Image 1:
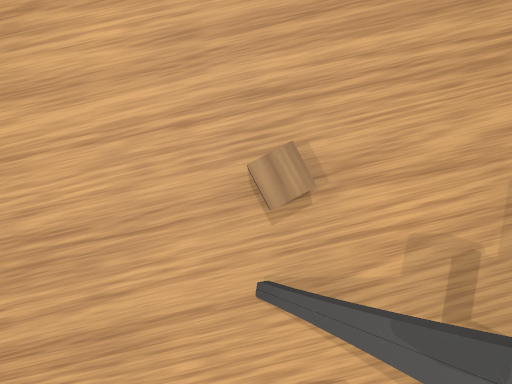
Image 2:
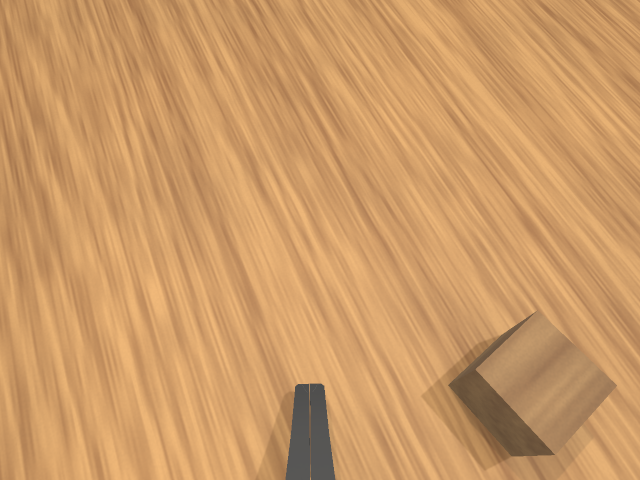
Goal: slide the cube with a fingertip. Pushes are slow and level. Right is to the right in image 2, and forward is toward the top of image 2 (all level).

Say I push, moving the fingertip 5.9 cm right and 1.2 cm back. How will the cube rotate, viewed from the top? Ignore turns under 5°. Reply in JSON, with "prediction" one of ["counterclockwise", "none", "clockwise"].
{"prediction": "counterclockwise"}

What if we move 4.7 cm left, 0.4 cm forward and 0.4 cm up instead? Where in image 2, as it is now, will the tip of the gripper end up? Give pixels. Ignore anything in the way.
[147, 375]

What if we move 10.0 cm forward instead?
[312, 128]

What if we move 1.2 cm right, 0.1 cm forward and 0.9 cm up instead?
[353, 385]
